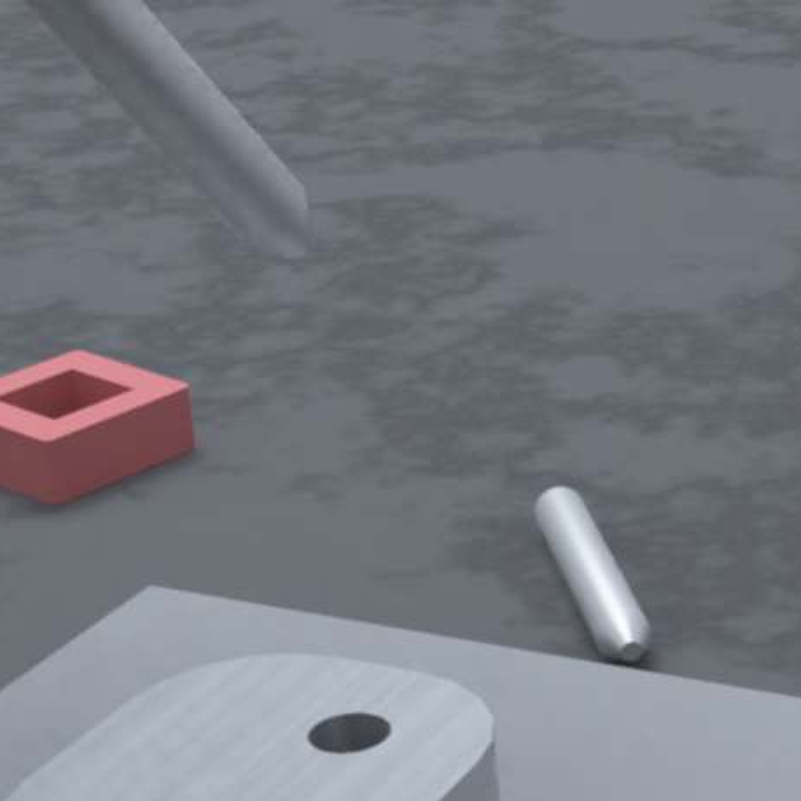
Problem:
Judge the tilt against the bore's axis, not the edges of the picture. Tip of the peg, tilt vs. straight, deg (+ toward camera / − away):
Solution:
-11°
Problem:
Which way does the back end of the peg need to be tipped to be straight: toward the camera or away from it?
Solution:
The back end needs to be tipped away from the camera.
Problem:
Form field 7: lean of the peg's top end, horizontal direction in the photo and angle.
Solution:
Left, 32°
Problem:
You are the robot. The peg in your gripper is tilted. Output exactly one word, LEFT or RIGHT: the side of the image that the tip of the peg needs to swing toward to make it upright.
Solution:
LEFT
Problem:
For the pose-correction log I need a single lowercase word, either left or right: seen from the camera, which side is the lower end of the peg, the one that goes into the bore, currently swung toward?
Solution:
right
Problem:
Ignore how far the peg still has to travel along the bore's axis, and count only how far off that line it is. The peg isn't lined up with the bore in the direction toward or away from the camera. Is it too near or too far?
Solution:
Too near
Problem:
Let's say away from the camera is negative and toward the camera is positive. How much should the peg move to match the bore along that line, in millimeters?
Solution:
-2 mm
